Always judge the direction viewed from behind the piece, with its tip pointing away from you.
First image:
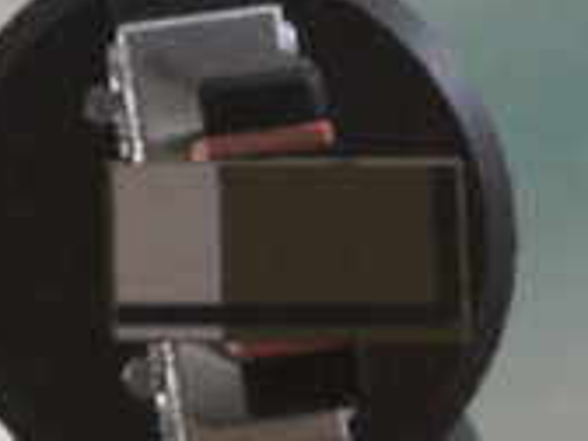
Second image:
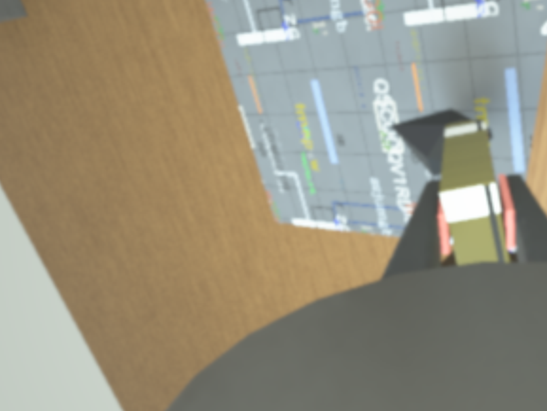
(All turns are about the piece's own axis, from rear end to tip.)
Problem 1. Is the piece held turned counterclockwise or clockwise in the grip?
Counterclockwise
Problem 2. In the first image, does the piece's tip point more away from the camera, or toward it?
Toward
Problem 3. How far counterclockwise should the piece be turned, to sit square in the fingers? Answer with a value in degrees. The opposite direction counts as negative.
-7
